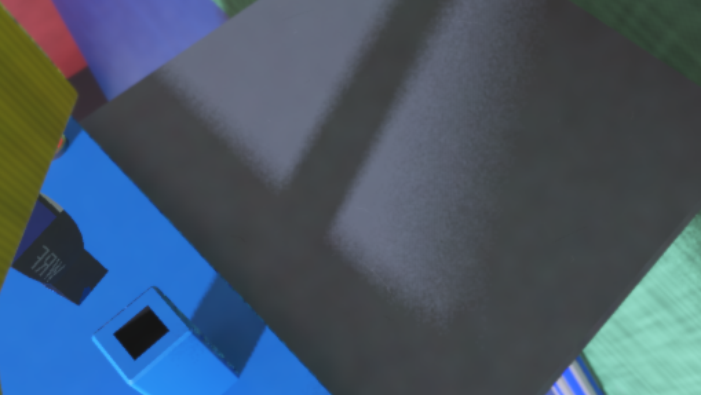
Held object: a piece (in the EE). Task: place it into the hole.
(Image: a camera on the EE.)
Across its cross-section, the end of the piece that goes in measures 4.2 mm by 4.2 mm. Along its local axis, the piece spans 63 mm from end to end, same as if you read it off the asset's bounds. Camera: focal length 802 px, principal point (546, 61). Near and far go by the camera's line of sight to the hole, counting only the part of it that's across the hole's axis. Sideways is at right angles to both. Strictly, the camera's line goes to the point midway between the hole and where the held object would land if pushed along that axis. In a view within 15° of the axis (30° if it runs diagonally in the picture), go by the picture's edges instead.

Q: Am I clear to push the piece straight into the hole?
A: No. Turn the piece 15.5° clockwise, as seen from its tail end. Then slide it straight in.
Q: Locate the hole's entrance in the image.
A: (141, 332)
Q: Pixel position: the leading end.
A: (79, 280)
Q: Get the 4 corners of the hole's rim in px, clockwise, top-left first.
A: (112, 334), (147, 304), (170, 330), (134, 360)
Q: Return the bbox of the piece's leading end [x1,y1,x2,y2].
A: [49, 255, 109, 306]
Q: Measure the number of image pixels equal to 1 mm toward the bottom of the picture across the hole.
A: 9.6
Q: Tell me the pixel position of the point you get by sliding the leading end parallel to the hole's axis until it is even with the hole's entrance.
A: (139, 331)
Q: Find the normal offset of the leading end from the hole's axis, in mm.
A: 0.3 mm
